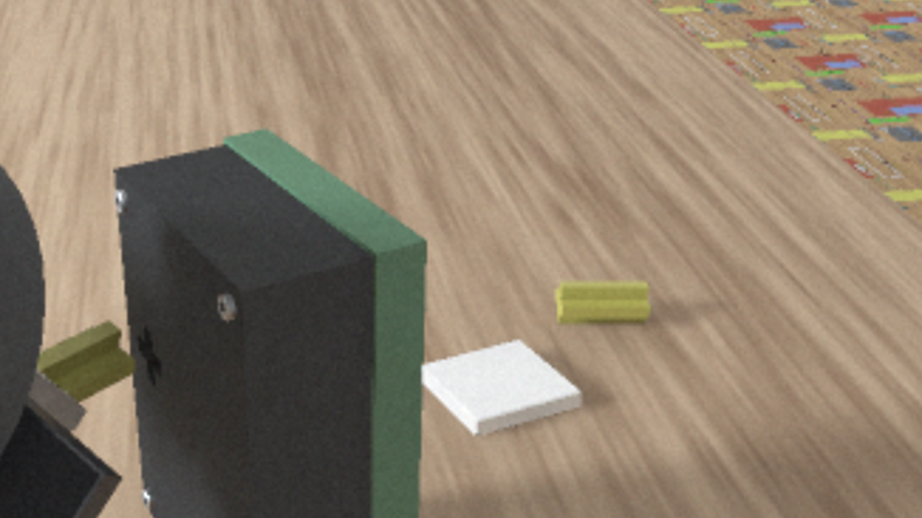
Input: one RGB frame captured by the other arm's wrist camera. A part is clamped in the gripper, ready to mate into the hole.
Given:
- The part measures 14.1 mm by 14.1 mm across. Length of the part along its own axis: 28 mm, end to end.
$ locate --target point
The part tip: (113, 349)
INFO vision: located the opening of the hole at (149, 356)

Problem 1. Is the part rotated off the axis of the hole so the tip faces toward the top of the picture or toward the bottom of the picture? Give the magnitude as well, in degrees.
10° up
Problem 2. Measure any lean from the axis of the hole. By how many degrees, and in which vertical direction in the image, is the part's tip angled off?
10° up
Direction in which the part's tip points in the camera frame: [0.71, -0.34, 0.62]
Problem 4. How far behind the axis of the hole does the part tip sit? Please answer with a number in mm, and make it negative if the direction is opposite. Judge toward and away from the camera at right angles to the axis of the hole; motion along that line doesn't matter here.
-2.6
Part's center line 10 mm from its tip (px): (77, 367)
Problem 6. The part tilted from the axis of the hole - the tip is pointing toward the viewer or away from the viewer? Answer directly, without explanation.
Away
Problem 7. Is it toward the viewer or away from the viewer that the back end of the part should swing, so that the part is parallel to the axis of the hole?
Away
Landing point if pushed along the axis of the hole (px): (148, 340)
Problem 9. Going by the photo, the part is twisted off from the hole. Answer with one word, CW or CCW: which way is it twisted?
CW
